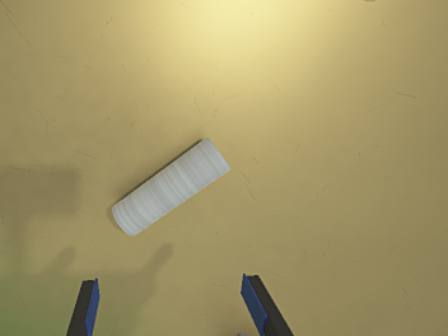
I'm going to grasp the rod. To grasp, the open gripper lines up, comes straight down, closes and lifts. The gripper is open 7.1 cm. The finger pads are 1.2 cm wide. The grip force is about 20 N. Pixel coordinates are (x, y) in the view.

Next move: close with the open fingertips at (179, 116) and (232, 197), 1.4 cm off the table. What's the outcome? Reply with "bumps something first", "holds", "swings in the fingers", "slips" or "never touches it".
holds
